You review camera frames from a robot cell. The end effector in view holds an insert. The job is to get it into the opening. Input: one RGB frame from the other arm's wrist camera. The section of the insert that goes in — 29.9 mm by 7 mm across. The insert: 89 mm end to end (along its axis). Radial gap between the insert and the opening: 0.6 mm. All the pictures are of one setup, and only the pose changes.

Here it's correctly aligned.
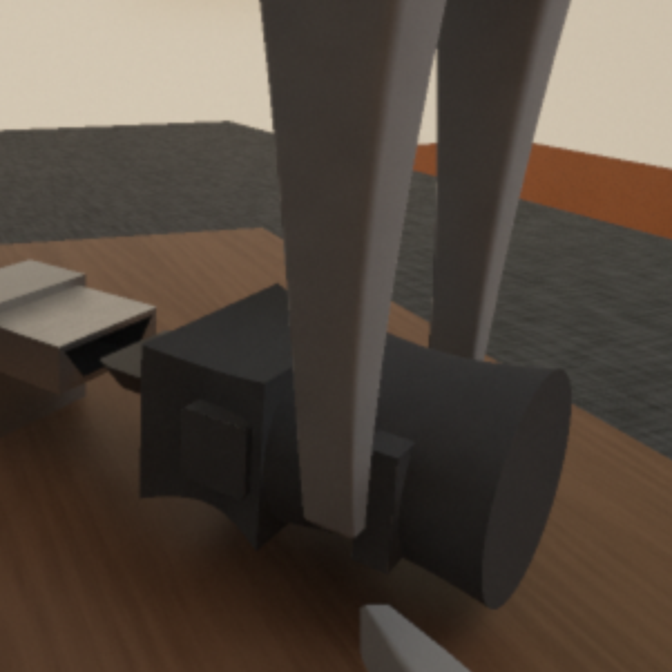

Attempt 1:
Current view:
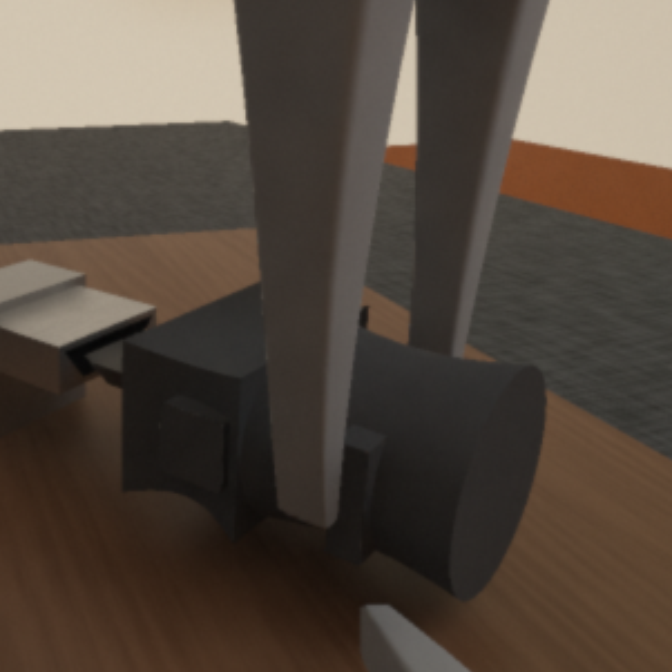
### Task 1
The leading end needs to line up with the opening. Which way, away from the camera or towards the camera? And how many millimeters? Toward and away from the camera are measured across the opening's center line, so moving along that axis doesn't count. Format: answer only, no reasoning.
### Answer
towards, 0.1 mm
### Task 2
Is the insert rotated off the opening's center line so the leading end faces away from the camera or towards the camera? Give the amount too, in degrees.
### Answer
0 degrees
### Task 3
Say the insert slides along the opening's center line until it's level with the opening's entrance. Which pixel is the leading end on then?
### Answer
[110, 349]
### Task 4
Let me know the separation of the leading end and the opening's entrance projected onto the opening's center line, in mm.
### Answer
2.3 mm

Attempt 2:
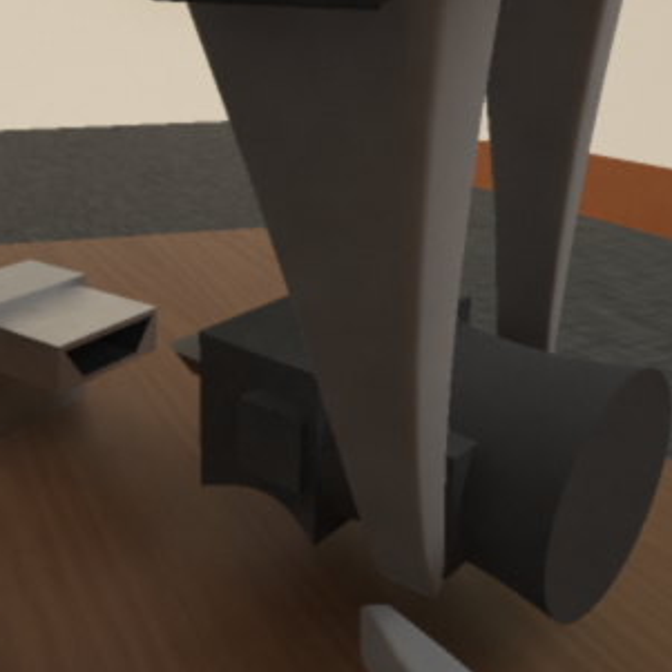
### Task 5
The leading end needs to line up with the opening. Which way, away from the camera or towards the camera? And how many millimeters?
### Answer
towards, 6.1 mm
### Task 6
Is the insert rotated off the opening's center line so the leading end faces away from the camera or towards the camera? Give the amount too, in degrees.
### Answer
away, 8 degrees
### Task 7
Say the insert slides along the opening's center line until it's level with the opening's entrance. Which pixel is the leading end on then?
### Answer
[135, 319]
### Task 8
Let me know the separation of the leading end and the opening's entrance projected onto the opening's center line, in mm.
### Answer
20.6 mm

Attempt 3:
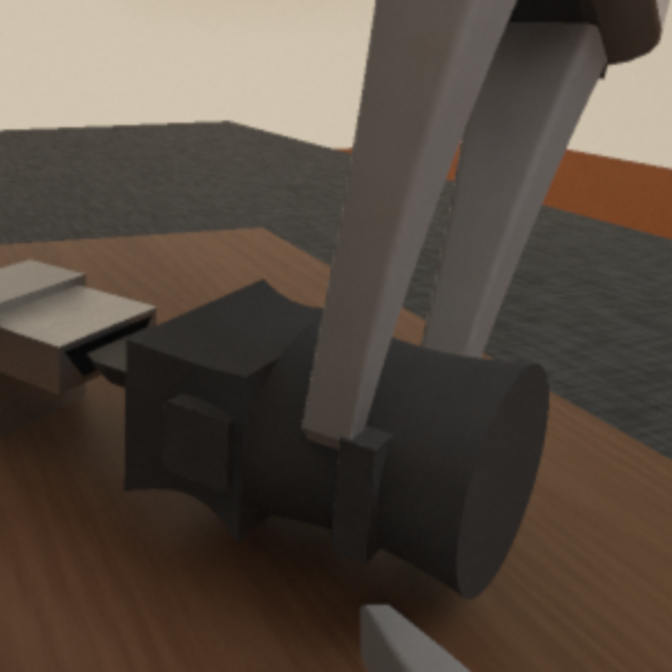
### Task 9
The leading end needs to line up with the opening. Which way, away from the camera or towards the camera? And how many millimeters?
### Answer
away, 0.2 mm
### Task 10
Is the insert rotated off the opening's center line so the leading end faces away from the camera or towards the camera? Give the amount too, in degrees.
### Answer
0 degrees
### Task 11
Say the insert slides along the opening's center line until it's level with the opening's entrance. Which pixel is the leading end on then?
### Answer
[110, 347]
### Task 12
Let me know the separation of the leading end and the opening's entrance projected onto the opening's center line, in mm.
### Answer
2.8 mm

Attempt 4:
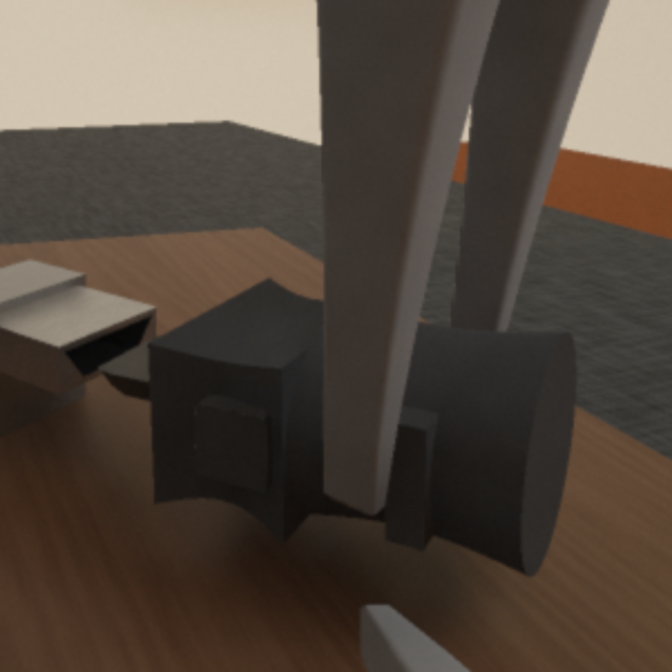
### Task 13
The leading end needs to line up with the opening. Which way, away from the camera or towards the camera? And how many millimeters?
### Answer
away, 3.7 mm
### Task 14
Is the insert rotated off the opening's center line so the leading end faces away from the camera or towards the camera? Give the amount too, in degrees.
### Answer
towards, 2 degrees
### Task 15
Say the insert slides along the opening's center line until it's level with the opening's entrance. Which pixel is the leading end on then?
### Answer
[99, 352]
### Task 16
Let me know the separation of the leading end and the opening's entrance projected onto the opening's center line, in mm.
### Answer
9.1 mm

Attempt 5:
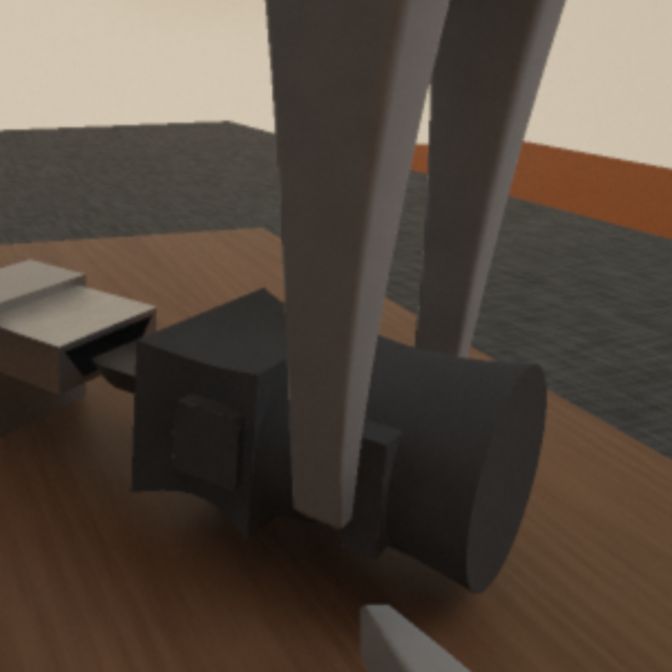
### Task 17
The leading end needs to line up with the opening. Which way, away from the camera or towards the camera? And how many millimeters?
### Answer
towards, 2.3 mm
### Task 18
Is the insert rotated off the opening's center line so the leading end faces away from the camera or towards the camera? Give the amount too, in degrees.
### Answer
towards, 2 degrees
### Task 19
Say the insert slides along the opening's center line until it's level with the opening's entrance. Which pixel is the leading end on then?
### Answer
[115, 354]
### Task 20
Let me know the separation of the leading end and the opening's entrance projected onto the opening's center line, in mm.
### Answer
2.3 mm

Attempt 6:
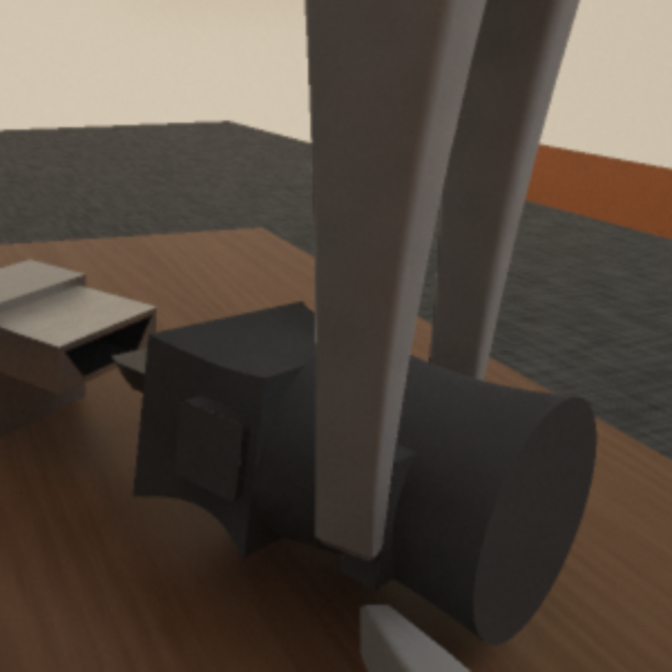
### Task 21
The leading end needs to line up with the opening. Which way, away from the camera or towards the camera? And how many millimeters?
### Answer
away, 0.6 mm
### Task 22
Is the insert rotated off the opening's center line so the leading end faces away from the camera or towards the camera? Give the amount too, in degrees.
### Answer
away, 5 degrees
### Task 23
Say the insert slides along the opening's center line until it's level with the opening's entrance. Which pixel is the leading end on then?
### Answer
[109, 347]
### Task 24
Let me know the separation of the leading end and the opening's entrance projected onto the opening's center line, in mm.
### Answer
11.4 mm
